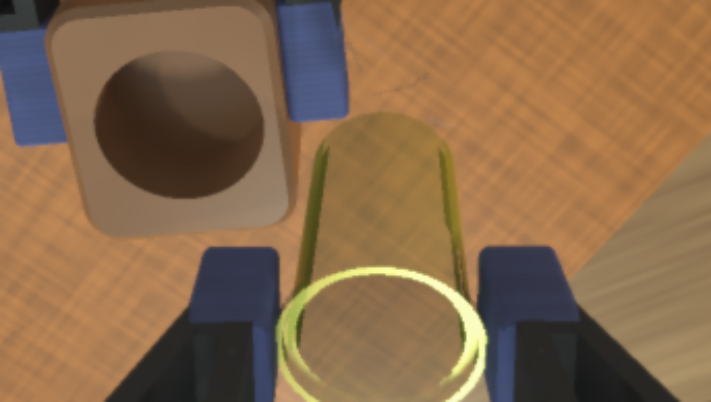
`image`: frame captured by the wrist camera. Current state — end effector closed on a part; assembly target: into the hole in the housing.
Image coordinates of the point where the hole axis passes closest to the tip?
(168, 168)
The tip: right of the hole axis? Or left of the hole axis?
Right
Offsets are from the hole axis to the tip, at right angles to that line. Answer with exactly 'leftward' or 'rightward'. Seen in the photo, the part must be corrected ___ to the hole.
leftward
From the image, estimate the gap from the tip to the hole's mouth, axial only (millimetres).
13 mm
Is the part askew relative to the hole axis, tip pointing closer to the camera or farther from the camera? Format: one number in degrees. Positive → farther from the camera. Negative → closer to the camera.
-4
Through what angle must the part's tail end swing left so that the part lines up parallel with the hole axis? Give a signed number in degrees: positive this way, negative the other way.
-2
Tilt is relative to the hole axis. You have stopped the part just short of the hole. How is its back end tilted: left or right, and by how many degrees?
Left, 2°
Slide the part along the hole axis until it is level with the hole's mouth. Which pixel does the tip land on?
(381, 130)
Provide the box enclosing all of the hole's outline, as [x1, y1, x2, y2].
[94, 50, 264, 199]
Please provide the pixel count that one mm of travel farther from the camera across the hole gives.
5.2
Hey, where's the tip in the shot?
(383, 171)
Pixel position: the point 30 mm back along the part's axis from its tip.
(380, 304)
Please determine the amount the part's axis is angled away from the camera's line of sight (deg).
36°
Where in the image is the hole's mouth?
(179, 127)
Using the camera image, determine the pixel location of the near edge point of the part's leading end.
(392, 112)
